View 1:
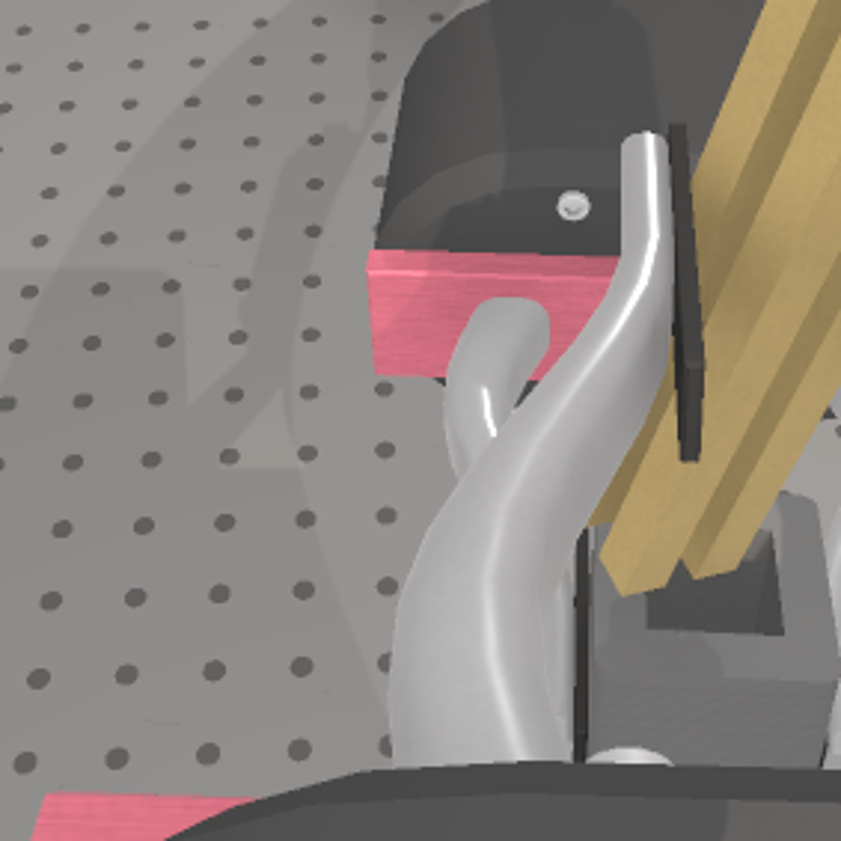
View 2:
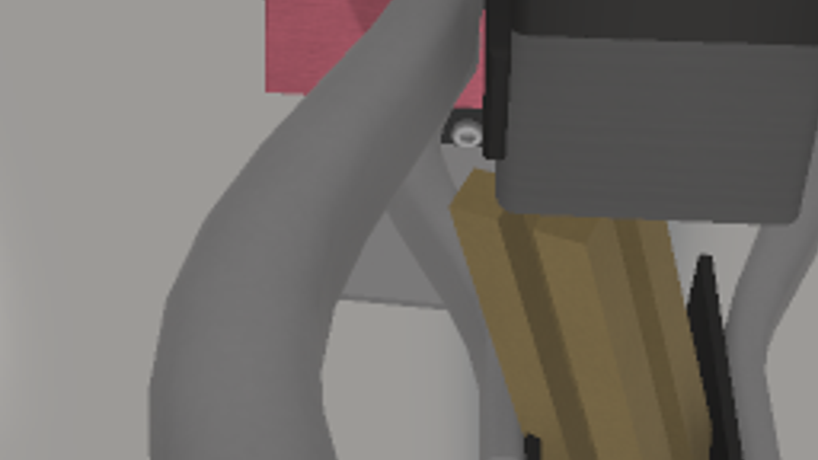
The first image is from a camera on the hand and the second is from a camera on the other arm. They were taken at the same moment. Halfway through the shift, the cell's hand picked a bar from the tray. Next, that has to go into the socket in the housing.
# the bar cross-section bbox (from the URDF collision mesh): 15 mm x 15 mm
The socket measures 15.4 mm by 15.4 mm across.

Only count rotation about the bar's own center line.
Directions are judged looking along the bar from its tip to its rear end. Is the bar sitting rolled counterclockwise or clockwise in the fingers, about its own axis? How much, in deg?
clockwise, 28 degrees
